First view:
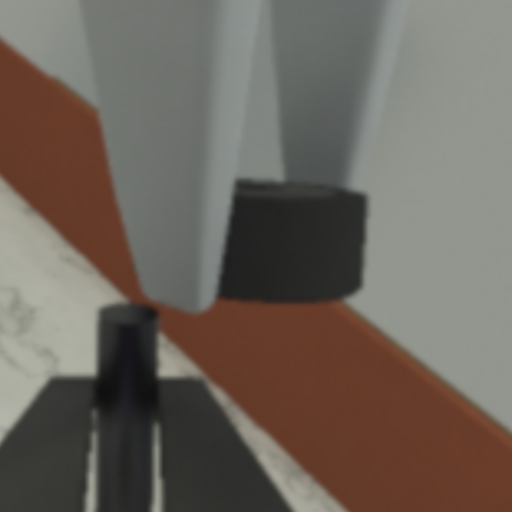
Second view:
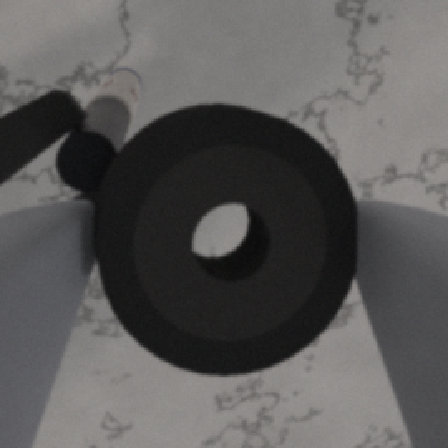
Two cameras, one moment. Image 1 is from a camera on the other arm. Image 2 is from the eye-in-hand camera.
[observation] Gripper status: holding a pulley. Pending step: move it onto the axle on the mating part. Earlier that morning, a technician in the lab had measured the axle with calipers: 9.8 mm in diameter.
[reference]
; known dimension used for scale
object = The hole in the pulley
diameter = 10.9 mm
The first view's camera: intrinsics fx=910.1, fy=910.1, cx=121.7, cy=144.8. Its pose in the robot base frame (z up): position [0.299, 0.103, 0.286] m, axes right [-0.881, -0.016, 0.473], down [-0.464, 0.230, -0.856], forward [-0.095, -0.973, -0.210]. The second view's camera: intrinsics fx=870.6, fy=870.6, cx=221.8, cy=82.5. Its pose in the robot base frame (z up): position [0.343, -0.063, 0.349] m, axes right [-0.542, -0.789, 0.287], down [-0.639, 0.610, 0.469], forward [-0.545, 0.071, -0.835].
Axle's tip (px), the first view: x=128, y=312
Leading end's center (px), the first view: x=246, y=279
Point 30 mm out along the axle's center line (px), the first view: x=132, y=121
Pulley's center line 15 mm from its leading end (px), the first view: x=251, y=189
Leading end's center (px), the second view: x=213, y=222
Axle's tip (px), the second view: x=87, y=161
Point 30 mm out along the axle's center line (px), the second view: x=67, y=202
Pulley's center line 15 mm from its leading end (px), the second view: x=231, y=242
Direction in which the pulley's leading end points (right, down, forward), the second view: [-0.18, -0.03, 0.98]
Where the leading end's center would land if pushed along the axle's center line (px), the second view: x=212, y=218
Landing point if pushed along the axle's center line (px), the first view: x=245, y=295
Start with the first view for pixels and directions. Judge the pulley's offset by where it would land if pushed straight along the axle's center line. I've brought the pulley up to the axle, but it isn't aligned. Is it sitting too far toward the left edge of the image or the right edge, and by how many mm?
The right edge, 18.7 mm
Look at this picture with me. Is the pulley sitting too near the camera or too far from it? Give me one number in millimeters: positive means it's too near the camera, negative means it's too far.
-11.1 mm
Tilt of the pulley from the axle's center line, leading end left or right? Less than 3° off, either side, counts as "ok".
ok
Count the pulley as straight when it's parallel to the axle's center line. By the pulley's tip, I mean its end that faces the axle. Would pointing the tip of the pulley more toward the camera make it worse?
Yes
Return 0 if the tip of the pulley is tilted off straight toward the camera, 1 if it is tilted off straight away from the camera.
0
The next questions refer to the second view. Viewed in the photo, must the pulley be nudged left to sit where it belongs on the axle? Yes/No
Yes
